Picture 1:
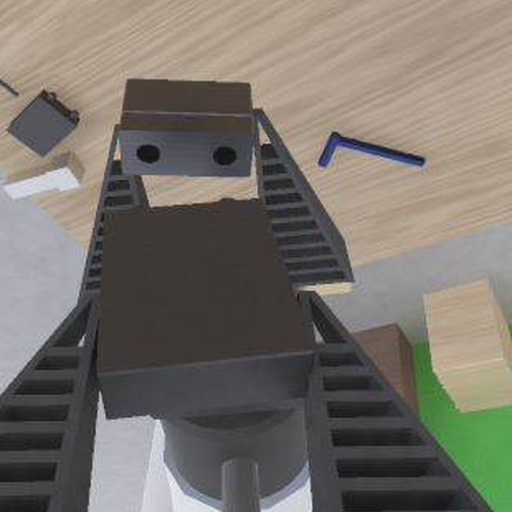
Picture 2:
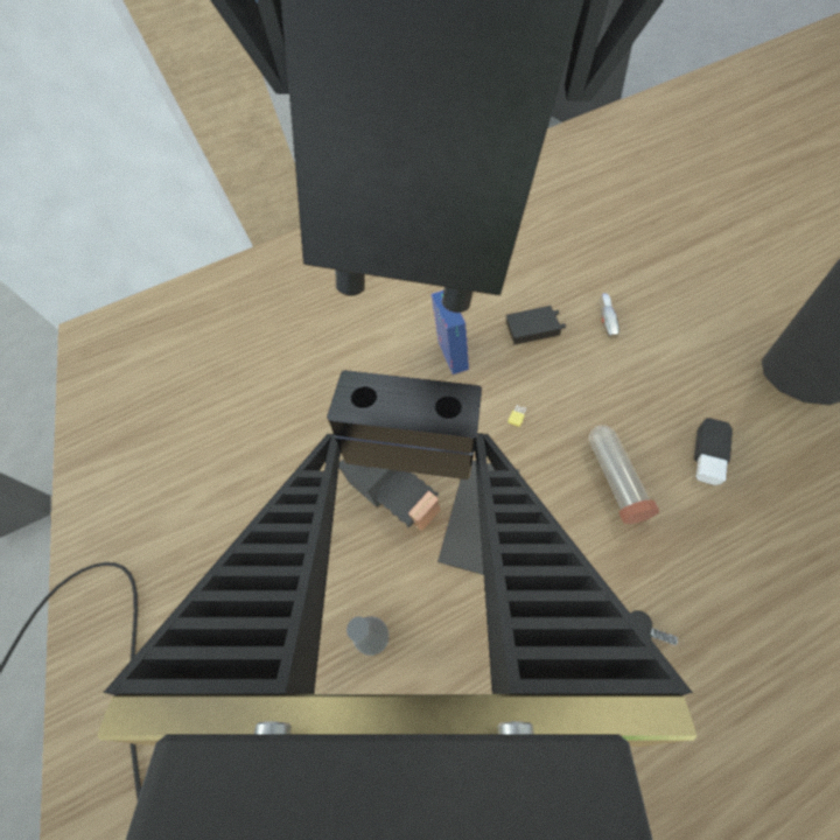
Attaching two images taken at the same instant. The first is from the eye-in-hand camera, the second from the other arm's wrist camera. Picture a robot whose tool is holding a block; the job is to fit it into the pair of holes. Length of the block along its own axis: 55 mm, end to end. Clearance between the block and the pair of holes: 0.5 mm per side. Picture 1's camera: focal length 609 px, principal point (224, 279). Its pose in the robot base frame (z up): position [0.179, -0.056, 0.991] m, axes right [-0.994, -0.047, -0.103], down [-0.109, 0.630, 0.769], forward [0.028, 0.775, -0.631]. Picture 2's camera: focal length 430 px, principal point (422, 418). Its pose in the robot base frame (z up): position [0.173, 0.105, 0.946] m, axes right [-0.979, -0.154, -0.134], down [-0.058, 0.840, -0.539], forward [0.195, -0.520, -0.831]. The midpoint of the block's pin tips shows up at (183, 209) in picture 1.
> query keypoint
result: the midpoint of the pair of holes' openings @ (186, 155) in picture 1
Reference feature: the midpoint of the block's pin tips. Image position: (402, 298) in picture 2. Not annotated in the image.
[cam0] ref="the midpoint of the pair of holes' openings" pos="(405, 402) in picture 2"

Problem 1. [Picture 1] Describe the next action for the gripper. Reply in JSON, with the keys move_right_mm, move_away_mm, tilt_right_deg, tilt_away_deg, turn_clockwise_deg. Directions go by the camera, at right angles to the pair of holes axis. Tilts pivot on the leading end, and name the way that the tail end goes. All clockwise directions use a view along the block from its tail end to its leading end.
{"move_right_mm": 0.3, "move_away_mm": 6.0, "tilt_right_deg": -6, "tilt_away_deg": 14, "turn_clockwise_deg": 3}
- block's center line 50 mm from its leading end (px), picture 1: (205, 366)
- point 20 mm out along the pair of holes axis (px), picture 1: (184, 208)
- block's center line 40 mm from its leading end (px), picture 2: (431, 14)
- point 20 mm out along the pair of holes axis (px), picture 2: (400, 345)
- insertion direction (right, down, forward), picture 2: [0.02, 0.53, 0.85]
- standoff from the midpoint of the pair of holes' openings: 27 mm
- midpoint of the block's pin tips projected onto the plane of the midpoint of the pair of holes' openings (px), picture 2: (409, 381)
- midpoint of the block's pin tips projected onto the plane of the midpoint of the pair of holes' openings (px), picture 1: (186, 136)
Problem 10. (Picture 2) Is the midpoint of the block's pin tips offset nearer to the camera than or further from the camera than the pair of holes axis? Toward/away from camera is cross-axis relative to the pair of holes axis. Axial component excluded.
further
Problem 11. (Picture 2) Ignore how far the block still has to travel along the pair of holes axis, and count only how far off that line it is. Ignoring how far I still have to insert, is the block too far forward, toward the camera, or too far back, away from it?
It's too far back.
